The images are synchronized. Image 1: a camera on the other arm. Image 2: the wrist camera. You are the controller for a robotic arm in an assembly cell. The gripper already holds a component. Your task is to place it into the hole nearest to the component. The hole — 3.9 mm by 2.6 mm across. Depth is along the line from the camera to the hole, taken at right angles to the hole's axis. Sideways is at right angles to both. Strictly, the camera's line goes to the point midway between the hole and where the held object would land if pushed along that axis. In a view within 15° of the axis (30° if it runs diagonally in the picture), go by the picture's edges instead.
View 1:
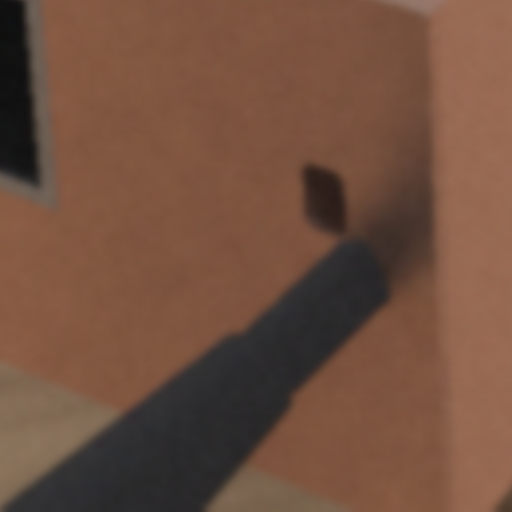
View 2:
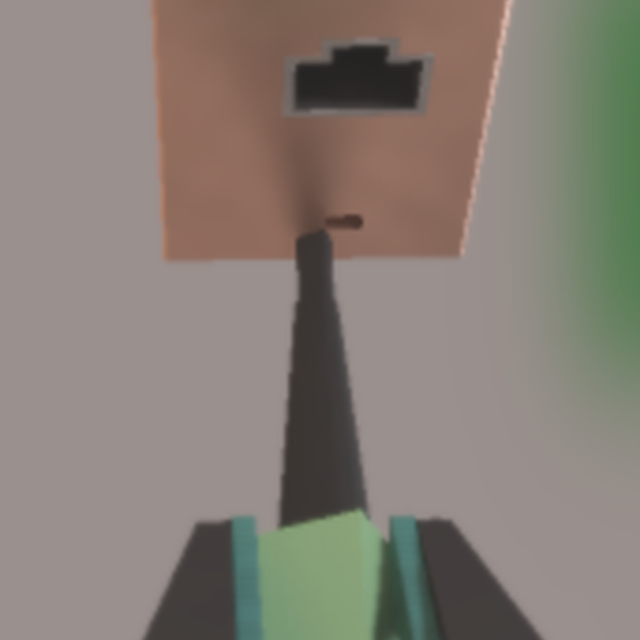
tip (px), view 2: (313, 238)
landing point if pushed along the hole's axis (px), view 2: (313, 237)
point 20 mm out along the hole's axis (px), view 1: (69, 444)
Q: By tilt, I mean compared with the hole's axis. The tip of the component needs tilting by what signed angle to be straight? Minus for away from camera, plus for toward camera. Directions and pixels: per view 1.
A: -3°
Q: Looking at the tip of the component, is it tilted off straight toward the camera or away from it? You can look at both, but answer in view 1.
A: Toward
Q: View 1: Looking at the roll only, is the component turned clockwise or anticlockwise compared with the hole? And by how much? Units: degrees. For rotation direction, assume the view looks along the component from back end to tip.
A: 27° anticlockwise
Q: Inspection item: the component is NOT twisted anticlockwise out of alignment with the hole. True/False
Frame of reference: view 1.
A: False
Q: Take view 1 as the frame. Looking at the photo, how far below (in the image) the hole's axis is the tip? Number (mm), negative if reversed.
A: 3.8
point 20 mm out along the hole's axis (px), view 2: (356, 390)
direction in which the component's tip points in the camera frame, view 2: [0.03, -0.77, 0.64]
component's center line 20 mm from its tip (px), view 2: (319, 400)
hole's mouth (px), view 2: (344, 222)
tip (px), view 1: (365, 269)
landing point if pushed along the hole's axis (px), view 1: (367, 267)
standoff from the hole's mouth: 0.2 mm
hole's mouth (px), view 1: (324, 200)
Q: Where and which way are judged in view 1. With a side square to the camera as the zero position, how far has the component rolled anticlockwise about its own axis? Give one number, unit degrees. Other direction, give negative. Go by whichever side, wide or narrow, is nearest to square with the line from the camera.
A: -25
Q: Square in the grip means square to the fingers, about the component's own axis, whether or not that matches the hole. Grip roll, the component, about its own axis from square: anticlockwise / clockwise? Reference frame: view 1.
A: anticlockwise
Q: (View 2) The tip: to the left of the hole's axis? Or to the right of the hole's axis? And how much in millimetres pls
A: 3.2 mm left
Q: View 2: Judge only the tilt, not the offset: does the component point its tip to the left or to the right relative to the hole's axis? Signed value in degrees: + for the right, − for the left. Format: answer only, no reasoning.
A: 1
